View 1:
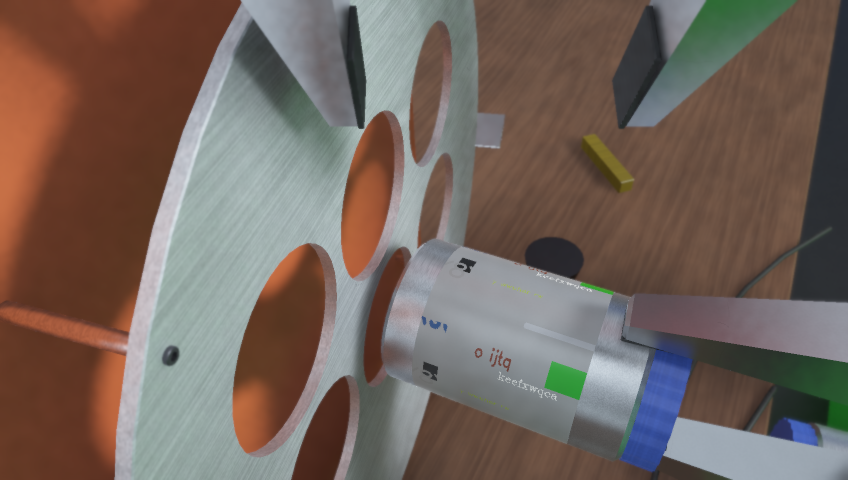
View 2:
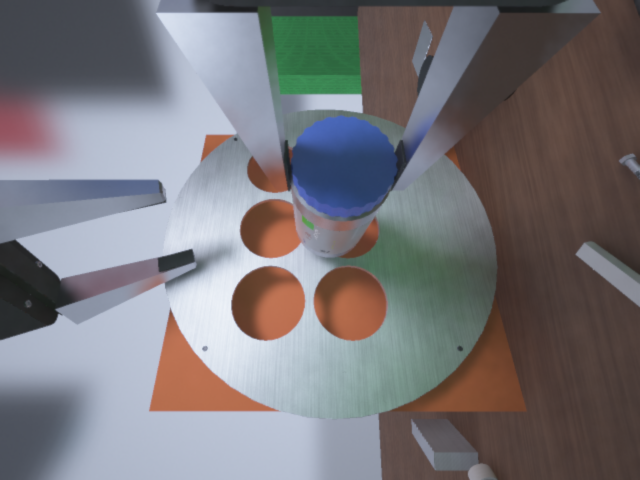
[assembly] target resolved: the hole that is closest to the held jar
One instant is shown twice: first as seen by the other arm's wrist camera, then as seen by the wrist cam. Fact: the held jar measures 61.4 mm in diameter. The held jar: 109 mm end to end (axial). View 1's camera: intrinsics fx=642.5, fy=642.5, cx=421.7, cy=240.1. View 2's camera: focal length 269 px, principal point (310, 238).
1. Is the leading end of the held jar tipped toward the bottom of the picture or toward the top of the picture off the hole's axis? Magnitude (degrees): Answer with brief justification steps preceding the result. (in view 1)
Leading end at (412, 306)
50 mm back along its center line: (524, 344)
If it were straight, that would be at (527, 331)
The difference has a component of 12.9 px toward the bottom of the picture
At about 2.48 px/mm, that's 12.9 / 2.48 = 5.2 mm
Its rear end leans asin(5.2 / 50) = 6° that way, so its leading end points toward the top of the picture
Answer: up, 6°
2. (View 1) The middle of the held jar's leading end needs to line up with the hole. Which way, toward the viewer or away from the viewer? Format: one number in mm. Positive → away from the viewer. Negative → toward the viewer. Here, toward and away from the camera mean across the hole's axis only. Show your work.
View 1: leading end at (412, 306), hole at (390, 316)
View 2: leading end at (328, 225), hole at (346, 227)
Let g be the gap along the axis, d the offset away from view 1's camera, and s the offset downward in view 1
s ≈ -6.5 mm
In view 1 it looks 8.0 mm out along the axis: 0.96 g + 0.27 d = 8.0
In view 2 it looks -15.7 mm across the axis (right is positive): 0.6 d + 0.8 s = -15.7
Solving: g = 13.3 mm, d = -17.5 mm
Answer: 17.5
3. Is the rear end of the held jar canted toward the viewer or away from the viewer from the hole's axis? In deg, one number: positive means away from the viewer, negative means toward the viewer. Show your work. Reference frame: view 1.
If it were straight, the held jar would be seen about 76° from end-on
It's seen about 73° from end-on
Its rear end leans 76 - 73 = 3° toward the viewer, so its leading end points away from the viewer
Answer: -3
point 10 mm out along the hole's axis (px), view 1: (411, 321)
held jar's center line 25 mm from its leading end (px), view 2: (331, 216)
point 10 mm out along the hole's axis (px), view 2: (347, 222)
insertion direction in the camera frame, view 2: [0.00, 0.40, 0.92]
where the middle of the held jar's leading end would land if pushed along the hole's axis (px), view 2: (328, 231)
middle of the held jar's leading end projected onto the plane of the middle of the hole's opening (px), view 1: (383, 299)
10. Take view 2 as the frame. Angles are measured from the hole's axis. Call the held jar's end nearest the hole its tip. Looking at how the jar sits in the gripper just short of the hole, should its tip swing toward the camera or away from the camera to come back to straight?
Its tip should swing 7° toward the camera.
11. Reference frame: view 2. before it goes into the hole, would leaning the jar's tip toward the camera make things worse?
no
